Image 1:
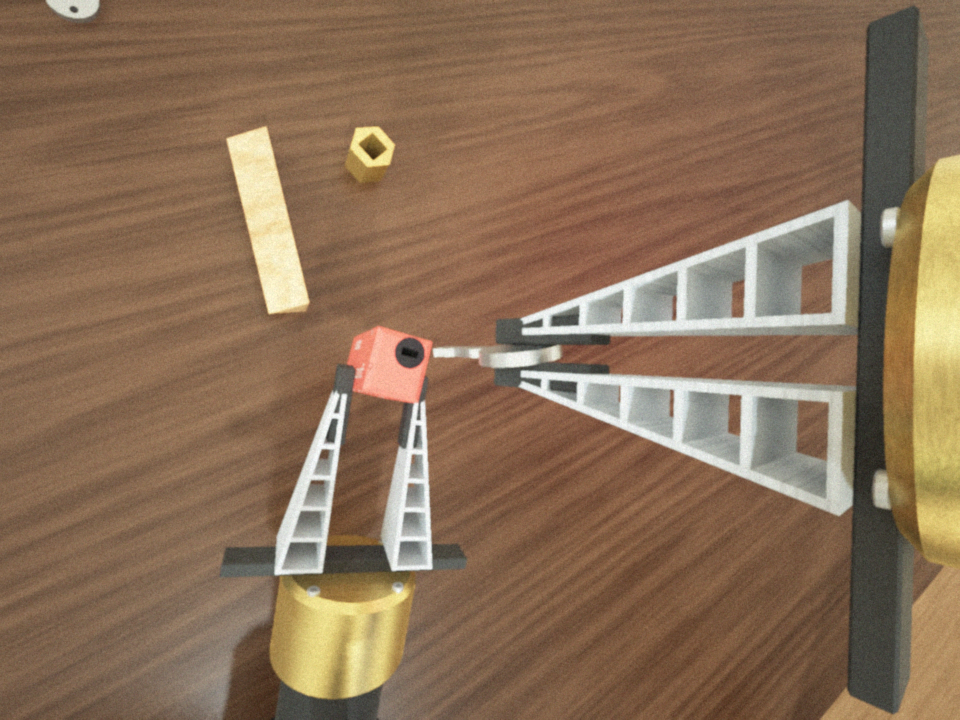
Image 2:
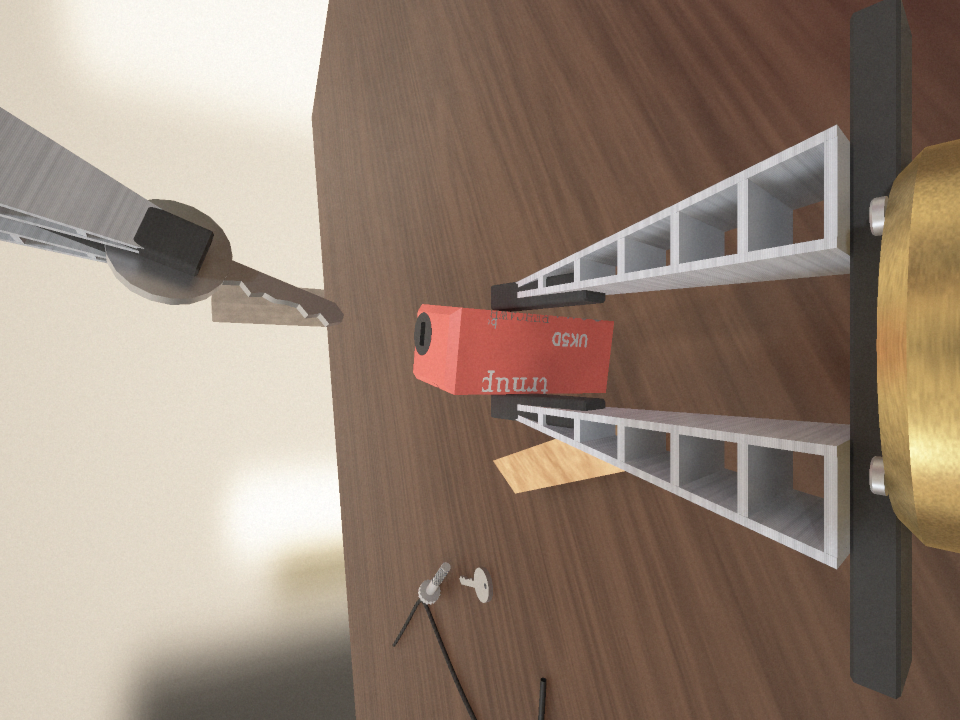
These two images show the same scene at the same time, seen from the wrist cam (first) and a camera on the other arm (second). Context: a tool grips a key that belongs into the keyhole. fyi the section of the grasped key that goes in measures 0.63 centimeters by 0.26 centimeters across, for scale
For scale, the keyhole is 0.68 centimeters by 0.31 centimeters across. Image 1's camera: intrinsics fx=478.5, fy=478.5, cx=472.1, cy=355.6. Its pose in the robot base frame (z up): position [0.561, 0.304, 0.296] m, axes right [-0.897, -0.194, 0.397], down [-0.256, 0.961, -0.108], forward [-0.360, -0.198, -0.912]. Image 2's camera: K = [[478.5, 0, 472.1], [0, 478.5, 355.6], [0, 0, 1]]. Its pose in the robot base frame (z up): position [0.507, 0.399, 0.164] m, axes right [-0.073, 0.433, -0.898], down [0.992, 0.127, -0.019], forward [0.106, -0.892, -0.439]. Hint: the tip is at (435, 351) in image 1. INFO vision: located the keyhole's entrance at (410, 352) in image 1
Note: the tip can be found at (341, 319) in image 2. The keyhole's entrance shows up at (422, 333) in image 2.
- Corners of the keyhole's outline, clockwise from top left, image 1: (402, 346), (419, 351), (417, 359), (400, 354)
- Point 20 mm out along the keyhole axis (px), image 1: (426, 350)
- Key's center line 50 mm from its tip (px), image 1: (548, 353)
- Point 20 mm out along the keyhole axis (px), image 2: (352, 329)
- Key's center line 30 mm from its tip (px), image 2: (218, 270)
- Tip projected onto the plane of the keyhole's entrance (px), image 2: (423, 325)
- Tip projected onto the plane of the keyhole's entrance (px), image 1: (416, 354)
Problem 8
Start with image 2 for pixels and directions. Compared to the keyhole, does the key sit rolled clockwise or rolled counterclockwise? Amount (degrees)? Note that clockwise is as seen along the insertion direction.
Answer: Counterclockwise, 25.0 deg
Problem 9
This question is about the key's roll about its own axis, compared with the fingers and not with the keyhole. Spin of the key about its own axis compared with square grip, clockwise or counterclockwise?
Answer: Counterclockwise
